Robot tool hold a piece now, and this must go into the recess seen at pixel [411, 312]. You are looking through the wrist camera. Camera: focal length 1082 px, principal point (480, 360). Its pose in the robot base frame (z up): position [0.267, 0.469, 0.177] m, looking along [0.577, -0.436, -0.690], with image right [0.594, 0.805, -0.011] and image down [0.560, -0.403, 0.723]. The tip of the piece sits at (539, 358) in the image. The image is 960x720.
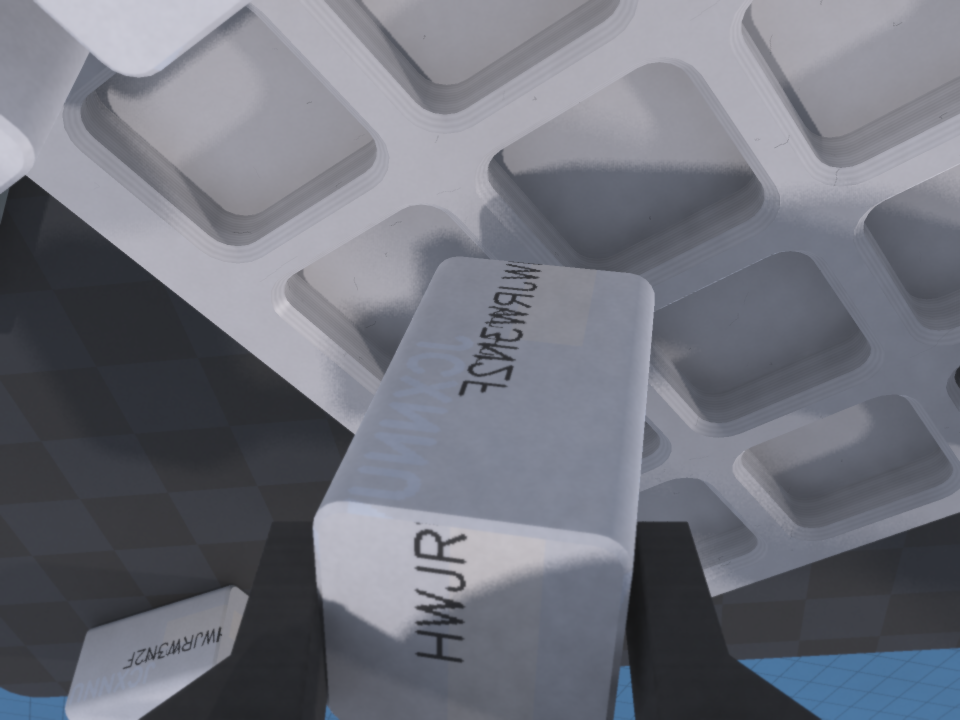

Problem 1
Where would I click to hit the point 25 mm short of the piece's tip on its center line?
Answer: (514, 456)

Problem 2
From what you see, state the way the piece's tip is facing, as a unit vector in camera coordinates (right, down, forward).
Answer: [0.17, -0.49, 0.85]

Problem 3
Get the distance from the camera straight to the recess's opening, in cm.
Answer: 18.6 cm

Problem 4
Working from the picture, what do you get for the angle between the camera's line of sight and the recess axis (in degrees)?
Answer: 44

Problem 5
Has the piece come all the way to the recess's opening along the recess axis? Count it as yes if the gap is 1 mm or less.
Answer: no

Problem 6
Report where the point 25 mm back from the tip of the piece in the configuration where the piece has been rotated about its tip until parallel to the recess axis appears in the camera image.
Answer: (544, 498)

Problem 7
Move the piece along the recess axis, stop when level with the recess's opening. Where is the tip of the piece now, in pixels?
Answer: (535, 246)

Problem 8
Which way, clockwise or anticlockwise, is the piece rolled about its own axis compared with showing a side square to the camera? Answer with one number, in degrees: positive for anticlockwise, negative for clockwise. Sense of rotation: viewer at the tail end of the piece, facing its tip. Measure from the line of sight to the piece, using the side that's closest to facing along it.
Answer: 9

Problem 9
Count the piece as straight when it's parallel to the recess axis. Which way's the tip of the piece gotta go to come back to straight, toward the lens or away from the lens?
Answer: Toward

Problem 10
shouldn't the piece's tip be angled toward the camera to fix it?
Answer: yes

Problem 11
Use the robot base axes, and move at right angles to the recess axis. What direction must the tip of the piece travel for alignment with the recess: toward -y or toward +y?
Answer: -y

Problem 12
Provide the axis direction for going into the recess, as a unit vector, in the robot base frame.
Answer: [0.00, 0.00, -1.00]

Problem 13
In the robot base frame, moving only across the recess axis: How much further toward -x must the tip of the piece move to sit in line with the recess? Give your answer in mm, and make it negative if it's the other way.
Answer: 0.3

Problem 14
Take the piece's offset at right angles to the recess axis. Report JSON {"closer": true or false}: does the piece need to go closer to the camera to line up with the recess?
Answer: {"closer": false}

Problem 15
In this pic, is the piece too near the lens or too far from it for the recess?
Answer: Too near

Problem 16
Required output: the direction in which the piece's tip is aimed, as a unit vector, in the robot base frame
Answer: [0.32, -0.03, -0.95]

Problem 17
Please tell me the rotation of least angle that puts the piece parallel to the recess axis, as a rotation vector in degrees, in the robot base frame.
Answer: [2, 19, 0]

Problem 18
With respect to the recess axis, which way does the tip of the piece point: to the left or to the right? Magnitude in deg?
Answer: 10 degrees right

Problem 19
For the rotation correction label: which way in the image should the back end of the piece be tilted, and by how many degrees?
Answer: Right, 10°

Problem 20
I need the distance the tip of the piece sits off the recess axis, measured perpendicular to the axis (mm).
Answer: 25.6
